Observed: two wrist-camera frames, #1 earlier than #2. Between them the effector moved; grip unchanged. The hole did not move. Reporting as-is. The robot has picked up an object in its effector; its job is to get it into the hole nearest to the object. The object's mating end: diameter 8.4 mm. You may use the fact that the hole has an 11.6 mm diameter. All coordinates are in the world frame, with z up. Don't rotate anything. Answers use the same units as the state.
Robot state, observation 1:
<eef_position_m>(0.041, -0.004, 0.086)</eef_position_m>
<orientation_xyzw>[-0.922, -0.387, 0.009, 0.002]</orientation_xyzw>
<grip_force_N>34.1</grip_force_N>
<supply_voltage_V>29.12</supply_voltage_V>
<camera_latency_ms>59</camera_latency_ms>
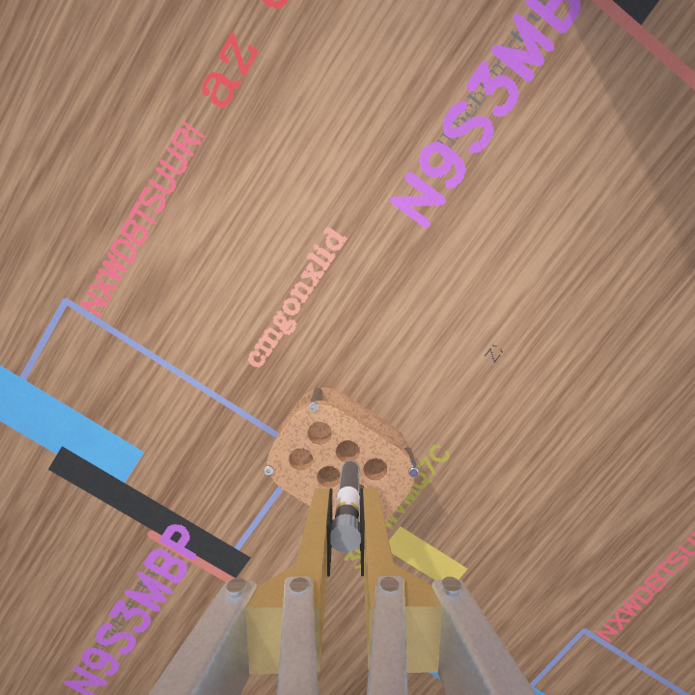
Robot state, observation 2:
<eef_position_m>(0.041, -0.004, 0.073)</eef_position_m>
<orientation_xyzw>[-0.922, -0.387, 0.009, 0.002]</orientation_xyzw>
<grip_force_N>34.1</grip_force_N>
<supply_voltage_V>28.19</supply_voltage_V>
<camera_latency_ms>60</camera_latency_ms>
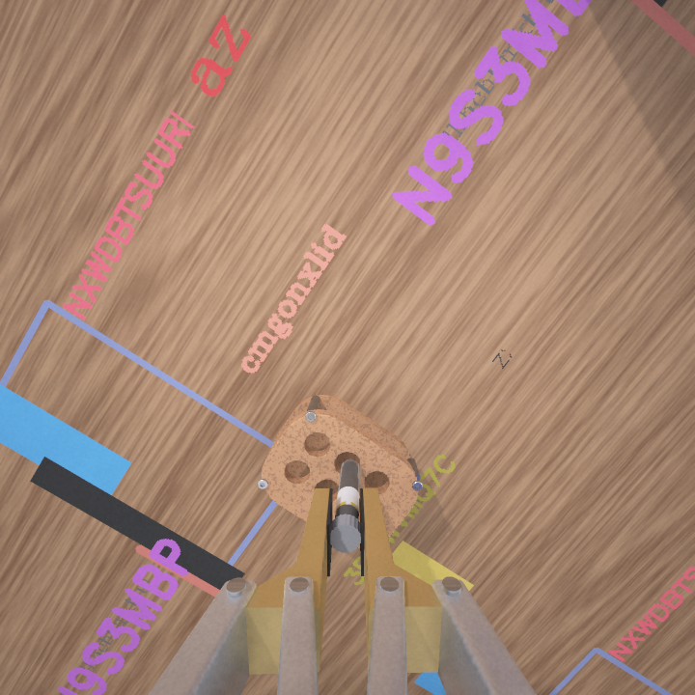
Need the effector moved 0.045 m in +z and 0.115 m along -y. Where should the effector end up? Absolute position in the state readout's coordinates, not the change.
(0.041, -0.119, 0.118)
